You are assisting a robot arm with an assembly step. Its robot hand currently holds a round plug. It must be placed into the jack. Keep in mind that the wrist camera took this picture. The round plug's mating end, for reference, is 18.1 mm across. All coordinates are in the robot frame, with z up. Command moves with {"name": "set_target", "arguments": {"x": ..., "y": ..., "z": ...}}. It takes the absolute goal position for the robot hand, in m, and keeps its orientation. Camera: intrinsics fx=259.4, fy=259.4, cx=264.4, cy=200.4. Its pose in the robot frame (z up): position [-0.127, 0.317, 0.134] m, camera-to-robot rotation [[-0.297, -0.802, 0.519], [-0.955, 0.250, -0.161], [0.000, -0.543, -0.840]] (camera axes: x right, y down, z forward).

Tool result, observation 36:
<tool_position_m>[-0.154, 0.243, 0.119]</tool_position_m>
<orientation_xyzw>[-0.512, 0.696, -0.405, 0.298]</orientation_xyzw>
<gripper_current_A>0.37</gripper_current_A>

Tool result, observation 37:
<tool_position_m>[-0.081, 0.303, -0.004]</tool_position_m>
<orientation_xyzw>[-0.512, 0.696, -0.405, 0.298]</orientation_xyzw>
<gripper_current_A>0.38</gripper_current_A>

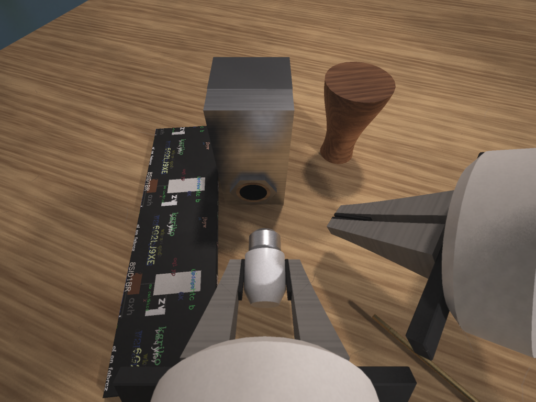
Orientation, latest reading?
[-0.512, 0.696, -0.405, 0.298]
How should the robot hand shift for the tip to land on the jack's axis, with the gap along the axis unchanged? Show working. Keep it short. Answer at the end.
Now at [-0.081, 0.303, -0.004]
Move by [0.002, 0.007, -0.009]
x: -0.081 + 0.002 = -0.079
y: 0.303 + 0.007 = 0.310
z: -0.004 - 0.009 = -0.013
Answer: {"name": "set_target", "arguments": {"x": -0.079, "y": 0.310, "z": -0.013}}
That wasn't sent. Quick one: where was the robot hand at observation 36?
[-0.154, 0.243, 0.119]
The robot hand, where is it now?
[-0.081, 0.303, -0.004]
